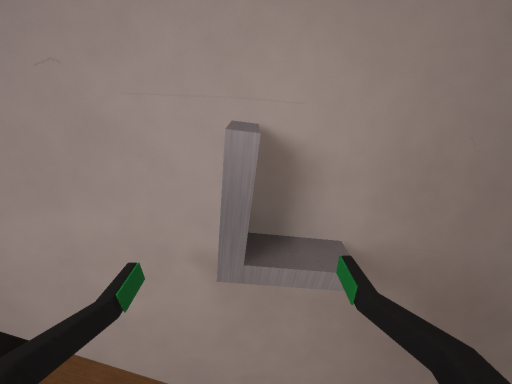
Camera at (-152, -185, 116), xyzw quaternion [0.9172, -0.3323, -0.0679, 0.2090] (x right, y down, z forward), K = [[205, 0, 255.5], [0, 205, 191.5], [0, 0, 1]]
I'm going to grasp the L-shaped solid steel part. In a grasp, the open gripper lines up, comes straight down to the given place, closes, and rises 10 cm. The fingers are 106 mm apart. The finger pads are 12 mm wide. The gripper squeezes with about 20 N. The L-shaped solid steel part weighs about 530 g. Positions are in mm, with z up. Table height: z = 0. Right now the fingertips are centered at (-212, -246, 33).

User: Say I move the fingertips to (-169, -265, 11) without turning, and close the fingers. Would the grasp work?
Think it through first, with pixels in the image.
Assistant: Open fingertips: (229, 227) and (401, 222)
Their height above the table: 11 mm
Way in: a finger hits the L-shaped solid steel part at (226, 256).
Answer: No.

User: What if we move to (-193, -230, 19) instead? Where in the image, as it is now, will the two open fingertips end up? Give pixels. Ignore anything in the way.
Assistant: (152, 218) and (344, 212)

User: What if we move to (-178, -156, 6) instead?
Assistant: (57, 82) and (283, 75)

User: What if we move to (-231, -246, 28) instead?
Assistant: (126, 279) and (306, 273)

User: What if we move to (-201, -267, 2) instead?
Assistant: (198, 245) and (350, 240)

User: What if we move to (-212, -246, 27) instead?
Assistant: (147, 263) and (333, 257)
